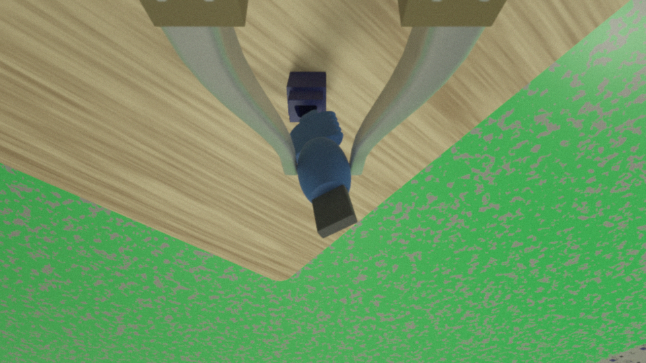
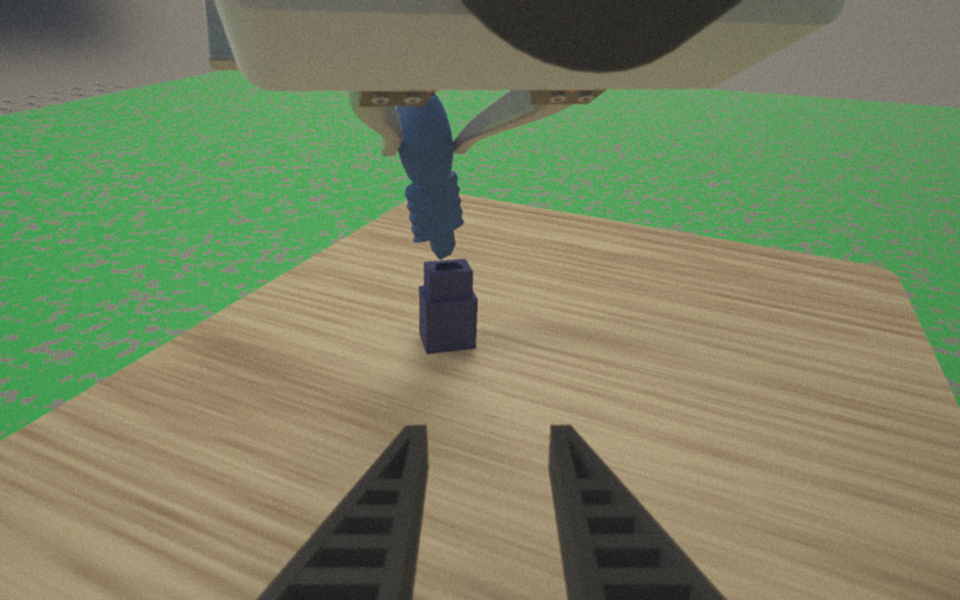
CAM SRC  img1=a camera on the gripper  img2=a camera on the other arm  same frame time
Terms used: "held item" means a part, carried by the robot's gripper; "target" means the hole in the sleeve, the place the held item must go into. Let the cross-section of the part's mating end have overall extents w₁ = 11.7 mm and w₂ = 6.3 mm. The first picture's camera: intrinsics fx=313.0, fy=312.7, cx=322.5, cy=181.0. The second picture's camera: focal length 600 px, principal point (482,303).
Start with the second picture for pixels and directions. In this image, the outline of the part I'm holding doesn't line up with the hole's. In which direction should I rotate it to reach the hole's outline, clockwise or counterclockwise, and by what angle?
Clockwise, 28°.
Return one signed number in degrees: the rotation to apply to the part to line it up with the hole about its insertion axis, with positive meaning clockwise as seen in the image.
28
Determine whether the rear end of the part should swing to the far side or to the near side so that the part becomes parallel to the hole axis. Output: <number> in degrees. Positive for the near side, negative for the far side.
0
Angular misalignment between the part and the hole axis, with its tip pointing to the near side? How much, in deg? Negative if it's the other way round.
0
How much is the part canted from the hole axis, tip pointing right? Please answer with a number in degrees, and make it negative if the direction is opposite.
9
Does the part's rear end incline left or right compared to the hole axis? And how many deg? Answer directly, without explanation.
9 deg left
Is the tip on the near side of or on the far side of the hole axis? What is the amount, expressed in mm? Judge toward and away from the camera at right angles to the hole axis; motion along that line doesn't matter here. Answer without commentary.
0.5 mm to the near side
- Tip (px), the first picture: (309,115)
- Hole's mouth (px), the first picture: (305,111)
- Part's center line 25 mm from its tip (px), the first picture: (315,139)
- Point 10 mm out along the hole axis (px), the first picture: (305,119)
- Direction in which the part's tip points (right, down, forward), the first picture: [-0.15, -0.64, 0.76]
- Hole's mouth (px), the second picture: (448,266)
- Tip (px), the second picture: (443,256)
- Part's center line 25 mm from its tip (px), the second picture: (434,202)
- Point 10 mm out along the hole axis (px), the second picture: (448,245)
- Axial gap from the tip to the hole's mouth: 4.8 mm
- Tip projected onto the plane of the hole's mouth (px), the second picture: (443,266)
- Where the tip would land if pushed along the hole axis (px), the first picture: (309,111)
